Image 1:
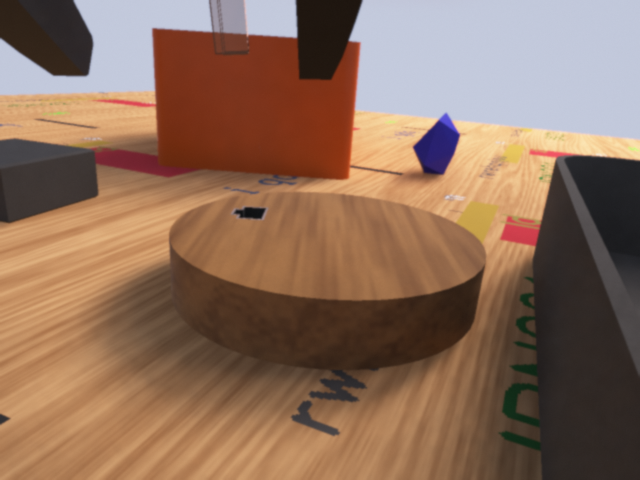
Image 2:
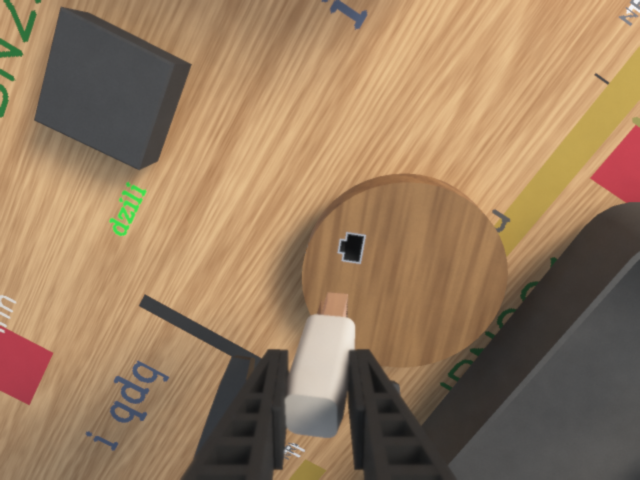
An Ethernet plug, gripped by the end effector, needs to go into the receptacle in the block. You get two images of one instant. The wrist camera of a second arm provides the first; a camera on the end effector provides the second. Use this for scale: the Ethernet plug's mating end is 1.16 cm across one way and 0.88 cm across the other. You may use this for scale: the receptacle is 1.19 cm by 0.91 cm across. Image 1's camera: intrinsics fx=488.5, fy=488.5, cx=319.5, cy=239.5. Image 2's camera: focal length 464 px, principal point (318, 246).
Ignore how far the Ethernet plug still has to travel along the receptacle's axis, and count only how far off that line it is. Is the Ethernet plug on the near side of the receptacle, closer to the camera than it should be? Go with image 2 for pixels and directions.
No
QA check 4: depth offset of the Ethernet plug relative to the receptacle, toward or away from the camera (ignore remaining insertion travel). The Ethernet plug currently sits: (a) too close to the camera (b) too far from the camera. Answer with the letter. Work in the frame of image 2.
b
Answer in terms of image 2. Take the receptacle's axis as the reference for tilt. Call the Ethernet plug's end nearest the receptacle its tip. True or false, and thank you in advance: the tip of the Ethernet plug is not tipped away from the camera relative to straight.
True
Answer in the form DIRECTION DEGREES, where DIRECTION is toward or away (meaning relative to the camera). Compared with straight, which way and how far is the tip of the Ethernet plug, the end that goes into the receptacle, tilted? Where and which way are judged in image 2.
toward 6
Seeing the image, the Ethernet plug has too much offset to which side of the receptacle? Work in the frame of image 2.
The left
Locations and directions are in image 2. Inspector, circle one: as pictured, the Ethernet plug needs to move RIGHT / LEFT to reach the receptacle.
Right
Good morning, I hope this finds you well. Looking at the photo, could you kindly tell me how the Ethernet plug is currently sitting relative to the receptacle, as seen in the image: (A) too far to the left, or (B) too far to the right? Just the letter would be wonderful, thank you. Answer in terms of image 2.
A
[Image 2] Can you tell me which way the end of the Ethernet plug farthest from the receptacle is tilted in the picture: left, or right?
Left
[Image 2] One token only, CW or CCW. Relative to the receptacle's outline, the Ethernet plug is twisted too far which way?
CCW
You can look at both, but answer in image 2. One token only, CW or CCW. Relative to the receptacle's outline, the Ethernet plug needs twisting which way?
CW
